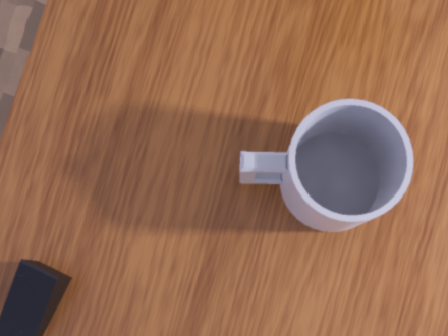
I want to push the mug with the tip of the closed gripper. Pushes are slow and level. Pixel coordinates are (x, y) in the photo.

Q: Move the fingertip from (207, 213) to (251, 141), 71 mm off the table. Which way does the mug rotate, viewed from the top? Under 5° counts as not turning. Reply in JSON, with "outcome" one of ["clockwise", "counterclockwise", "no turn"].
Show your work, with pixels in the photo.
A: In the photo, it goes mostly up.
The center of mass is at (329, 172). Projected to the push's height, it's at (336, 164).
The push's line passes left of the center of mass.
Pushing up, left of the center of mass, turns it clockwise.
Answer: {"outcome": "clockwise"}
